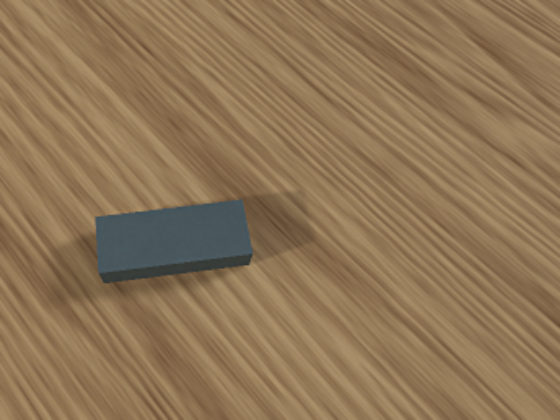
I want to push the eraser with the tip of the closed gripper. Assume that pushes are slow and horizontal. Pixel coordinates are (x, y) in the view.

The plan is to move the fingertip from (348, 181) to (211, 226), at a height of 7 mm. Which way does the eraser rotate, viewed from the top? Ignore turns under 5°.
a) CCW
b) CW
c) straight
c
